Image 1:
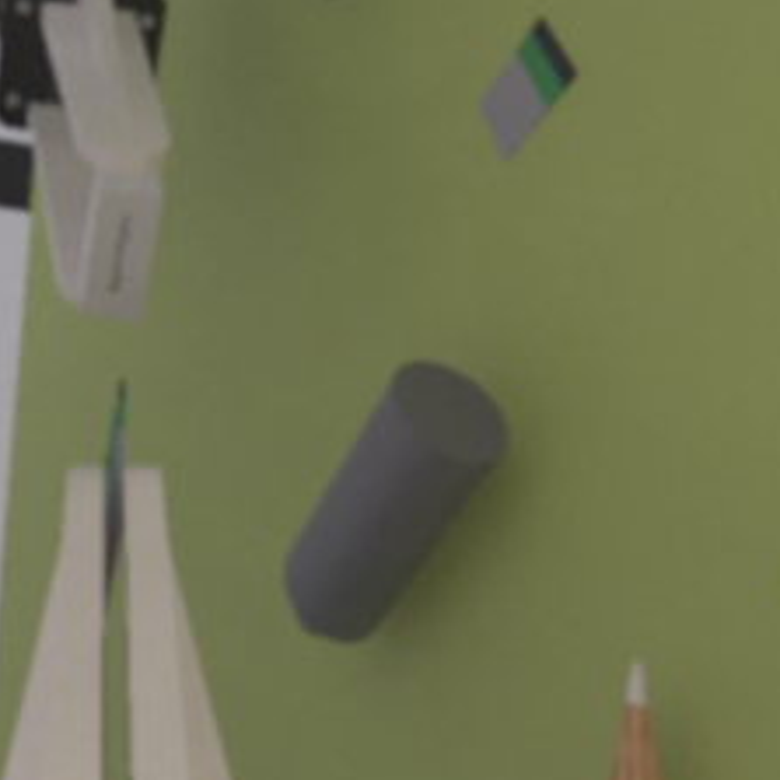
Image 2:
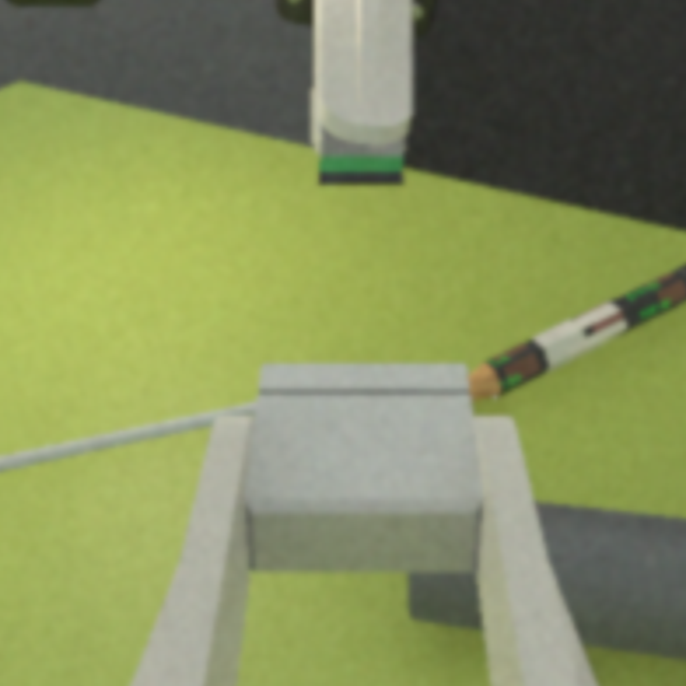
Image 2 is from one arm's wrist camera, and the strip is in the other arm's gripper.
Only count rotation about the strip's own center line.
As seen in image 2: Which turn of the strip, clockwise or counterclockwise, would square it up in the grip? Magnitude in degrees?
Clockwise, 9°
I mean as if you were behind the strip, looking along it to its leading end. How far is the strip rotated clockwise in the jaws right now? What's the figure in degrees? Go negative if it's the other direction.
9
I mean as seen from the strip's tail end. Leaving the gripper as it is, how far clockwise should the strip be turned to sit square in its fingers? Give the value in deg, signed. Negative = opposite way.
-9
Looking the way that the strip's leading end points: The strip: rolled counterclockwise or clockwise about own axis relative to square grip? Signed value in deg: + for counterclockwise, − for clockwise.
-9
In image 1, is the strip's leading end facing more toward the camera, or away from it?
Away
